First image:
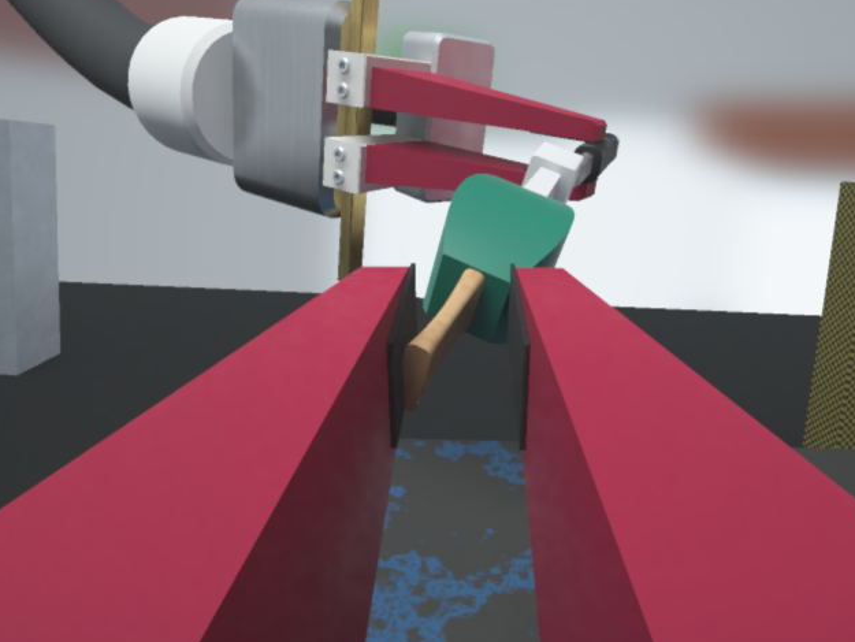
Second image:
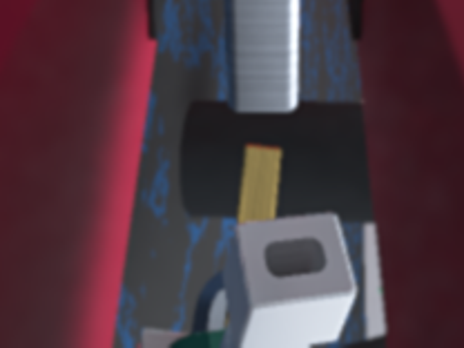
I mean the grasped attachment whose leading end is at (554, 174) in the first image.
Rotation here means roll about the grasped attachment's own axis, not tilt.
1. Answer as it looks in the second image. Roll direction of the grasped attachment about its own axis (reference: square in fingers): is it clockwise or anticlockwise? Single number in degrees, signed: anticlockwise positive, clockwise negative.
15.1
